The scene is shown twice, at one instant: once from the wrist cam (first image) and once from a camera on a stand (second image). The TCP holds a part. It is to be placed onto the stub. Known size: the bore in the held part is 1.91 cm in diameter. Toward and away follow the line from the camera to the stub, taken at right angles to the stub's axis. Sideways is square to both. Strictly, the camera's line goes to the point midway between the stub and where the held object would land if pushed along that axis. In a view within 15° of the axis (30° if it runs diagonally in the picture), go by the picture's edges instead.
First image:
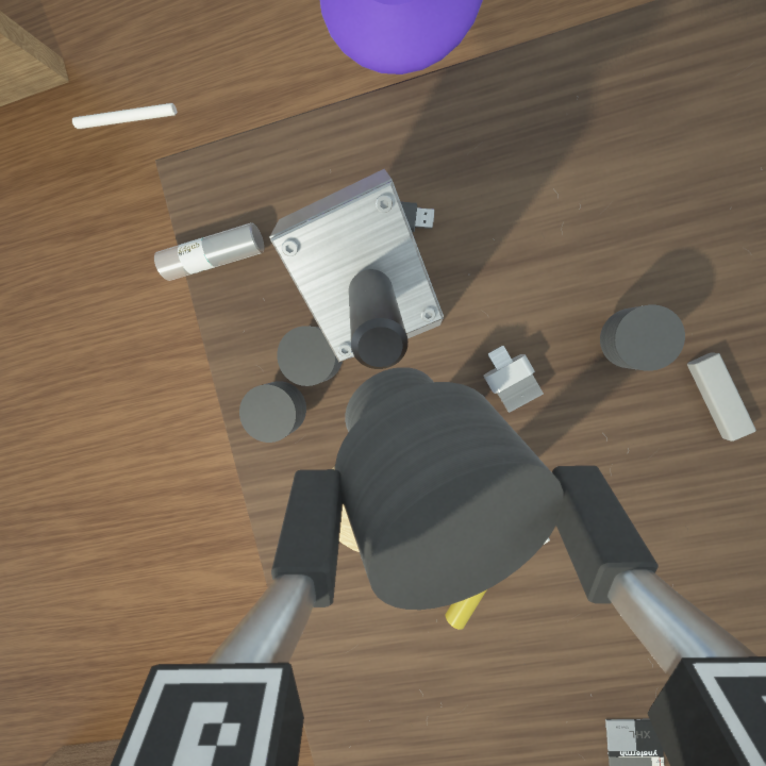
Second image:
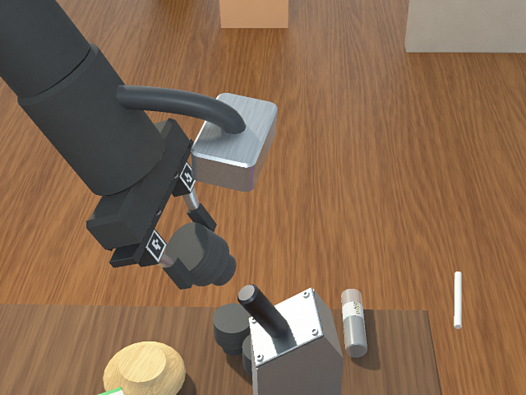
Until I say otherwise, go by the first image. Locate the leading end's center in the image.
[392, 408]

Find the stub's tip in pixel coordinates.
[380, 347]

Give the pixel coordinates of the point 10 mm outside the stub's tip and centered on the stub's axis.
[382, 363]

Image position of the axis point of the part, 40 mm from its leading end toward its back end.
[467, 537]

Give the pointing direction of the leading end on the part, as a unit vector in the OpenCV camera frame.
[-0.32, -0.54, 0.78]

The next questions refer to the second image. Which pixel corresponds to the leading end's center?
[222, 269]

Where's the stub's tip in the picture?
[246, 292]

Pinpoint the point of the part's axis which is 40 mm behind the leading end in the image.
[187, 248]

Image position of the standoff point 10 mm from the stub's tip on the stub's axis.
[239, 284]

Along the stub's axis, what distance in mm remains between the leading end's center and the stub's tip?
30.3 mm

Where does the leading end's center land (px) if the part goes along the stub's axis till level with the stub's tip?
[244, 293]

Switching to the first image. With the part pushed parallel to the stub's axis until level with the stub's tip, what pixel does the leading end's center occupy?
[382, 352]

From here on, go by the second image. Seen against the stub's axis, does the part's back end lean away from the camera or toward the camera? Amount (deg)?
toward, 8.1 degrees

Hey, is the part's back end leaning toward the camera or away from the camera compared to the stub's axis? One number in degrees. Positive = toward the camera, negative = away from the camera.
8.1

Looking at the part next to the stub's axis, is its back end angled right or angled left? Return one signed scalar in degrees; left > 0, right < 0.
11.8

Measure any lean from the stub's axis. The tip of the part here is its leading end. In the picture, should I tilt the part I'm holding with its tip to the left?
Yes
